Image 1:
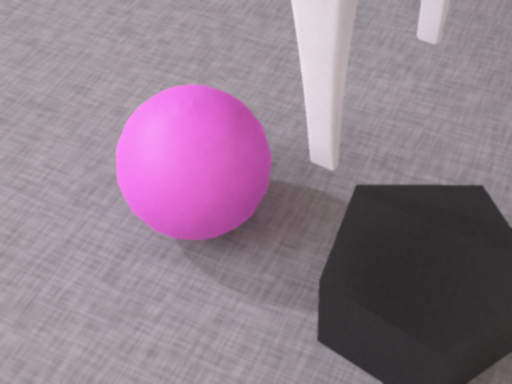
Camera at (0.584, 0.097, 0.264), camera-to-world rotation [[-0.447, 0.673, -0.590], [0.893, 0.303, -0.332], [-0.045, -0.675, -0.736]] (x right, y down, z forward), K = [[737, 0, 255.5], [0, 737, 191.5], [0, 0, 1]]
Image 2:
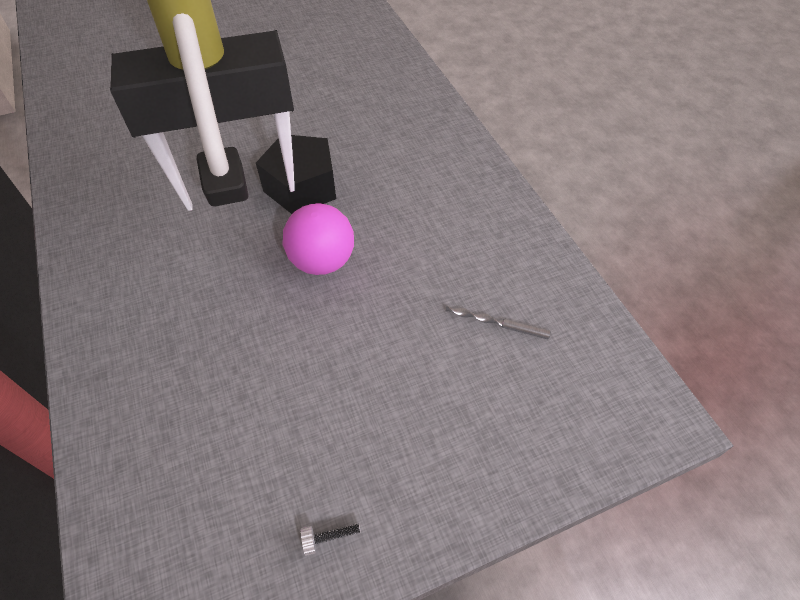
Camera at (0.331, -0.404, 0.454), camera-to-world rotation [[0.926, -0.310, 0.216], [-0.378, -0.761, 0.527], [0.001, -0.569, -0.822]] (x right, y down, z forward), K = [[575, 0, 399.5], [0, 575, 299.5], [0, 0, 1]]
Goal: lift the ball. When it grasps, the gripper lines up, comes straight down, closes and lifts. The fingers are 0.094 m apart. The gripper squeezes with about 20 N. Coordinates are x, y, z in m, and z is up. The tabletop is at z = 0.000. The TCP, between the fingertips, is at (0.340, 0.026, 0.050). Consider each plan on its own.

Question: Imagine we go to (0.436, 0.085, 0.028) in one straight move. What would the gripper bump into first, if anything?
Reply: The pentagonal block

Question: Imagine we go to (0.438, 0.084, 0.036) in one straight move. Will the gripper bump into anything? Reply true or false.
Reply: true

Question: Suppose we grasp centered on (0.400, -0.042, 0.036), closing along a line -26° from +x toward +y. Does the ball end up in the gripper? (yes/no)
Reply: yes

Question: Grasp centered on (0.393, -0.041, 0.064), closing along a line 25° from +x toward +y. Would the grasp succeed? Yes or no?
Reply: No

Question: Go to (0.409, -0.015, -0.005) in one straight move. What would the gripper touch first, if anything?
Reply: The table

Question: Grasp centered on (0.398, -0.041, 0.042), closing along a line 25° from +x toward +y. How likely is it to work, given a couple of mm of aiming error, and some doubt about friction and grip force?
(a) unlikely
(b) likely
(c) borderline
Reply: b

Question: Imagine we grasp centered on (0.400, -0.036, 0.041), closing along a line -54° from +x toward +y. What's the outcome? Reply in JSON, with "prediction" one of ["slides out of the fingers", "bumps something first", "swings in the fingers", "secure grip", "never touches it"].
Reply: {"prediction": "secure grip"}

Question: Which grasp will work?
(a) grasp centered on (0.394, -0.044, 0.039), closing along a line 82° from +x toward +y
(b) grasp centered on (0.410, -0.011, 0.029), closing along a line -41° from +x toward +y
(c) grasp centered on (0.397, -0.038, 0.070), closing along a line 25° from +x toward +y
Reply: (a)

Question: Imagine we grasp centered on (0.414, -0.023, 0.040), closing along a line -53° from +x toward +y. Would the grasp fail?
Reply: Yes.

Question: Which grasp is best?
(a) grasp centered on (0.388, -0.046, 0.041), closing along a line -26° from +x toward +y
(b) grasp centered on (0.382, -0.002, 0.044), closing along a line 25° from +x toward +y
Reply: (a)

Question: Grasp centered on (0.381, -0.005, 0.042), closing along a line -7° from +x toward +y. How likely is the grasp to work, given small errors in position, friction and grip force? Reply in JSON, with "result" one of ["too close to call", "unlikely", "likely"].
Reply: {"result": "unlikely"}

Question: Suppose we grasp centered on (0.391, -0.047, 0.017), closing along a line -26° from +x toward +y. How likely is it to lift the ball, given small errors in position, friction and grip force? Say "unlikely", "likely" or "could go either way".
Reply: likely
